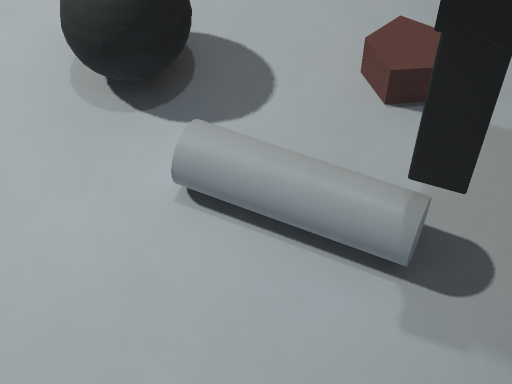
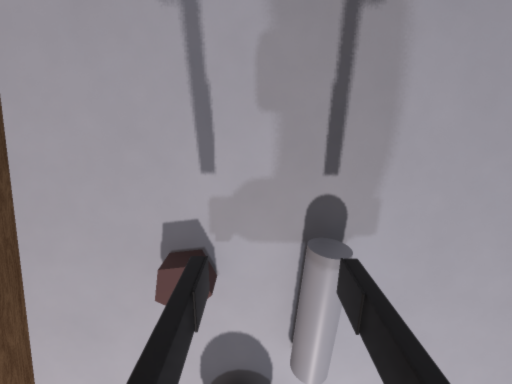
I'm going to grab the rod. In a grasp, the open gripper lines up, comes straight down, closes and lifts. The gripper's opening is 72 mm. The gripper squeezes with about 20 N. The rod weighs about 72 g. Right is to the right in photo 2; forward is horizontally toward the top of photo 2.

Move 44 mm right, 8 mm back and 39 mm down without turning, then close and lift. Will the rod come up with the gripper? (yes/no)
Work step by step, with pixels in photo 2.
Open fingertips: [281, 251] and [381, 252]
Their height above the table: 11 mm
Way in: clear.
The fingers overlap it by 19 mm from their tips.
Width at the pads: 31 mm
Once gripped, the pads press on it head-on.
Weight: about 72 g
Center of mass: [318, 311], 48 mm horizontally from the middle of where it's gripped
The pads can hold that.
Answer: yes

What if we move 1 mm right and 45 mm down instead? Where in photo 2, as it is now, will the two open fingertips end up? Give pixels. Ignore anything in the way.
[222, 237] and [320, 239]

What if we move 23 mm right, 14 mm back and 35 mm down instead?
[251, 262] and [352, 263]

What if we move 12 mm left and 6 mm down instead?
[190, 267] and [314, 269]

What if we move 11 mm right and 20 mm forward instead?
[228, 240] and [363, 242]
